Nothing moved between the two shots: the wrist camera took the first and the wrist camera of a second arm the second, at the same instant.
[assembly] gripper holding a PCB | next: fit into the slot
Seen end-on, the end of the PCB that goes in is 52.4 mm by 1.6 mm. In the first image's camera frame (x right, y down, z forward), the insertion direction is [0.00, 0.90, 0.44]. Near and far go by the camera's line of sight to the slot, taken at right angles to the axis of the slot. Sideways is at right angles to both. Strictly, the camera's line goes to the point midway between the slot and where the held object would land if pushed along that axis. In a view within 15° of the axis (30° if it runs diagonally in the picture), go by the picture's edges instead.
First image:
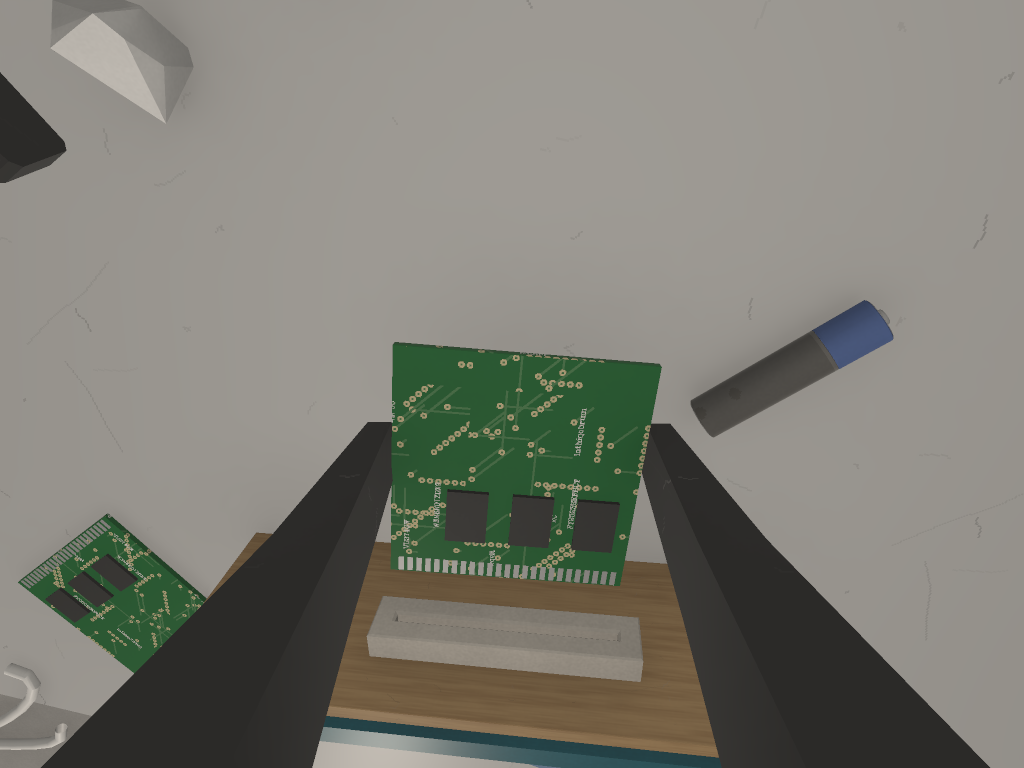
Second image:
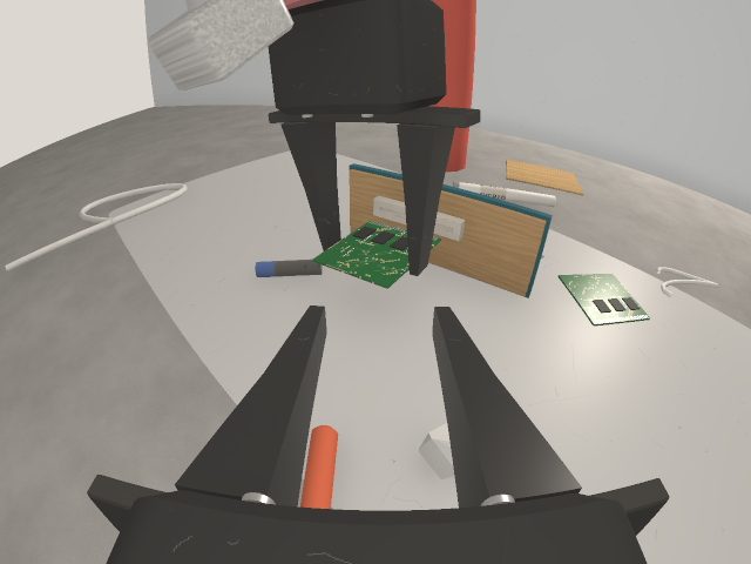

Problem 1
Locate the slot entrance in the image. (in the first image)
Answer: [505, 625]
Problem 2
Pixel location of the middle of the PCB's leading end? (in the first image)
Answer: [505, 576]
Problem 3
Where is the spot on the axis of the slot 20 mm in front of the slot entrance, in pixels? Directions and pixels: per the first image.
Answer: [504, 560]
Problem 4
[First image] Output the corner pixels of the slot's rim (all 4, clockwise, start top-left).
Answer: [398, 612], [617, 631], [617, 639], [395, 619]
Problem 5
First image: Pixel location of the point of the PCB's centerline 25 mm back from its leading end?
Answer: [515, 482]
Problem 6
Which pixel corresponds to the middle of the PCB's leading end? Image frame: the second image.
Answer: [404, 229]
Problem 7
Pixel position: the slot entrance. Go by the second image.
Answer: [414, 219]
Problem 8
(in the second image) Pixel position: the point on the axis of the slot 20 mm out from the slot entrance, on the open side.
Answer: [399, 231]
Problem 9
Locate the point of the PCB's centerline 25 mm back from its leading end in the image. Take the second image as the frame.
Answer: [379, 247]
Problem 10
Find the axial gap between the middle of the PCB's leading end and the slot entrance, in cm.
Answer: 1.4
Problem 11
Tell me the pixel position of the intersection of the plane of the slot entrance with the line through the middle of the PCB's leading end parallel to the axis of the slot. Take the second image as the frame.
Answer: [414, 221]
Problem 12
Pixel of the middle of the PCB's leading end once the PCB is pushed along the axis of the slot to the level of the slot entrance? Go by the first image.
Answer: [506, 619]
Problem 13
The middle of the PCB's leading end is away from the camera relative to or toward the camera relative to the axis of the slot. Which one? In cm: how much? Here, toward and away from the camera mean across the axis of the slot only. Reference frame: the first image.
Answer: 0.2 cm away
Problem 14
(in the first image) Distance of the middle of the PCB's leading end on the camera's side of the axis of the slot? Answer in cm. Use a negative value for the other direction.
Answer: -0.2
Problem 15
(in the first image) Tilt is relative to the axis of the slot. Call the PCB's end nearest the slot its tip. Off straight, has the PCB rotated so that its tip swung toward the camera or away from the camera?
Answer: Toward the camera
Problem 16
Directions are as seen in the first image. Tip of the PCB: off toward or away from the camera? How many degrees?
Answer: Toward, 3°
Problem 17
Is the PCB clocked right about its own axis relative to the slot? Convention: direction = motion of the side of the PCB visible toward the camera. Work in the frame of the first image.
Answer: Yes
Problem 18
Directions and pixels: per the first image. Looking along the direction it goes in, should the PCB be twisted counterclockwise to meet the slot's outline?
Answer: No.
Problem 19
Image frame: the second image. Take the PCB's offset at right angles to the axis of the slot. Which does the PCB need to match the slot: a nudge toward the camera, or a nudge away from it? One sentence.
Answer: It needs a nudge toward the camera.
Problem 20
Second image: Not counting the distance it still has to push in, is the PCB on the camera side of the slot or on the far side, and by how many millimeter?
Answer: On the far side, 1 mm.
